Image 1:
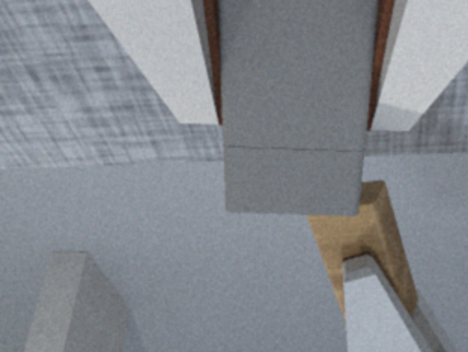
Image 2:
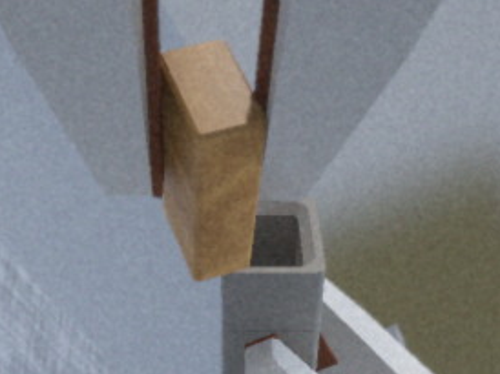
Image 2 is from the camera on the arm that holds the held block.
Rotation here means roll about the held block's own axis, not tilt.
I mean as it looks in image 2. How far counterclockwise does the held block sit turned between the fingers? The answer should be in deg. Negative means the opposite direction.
21
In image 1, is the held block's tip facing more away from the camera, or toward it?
Toward
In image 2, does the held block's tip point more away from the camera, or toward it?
Away
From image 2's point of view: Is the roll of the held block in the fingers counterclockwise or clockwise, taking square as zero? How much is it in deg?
Counterclockwise, 21°
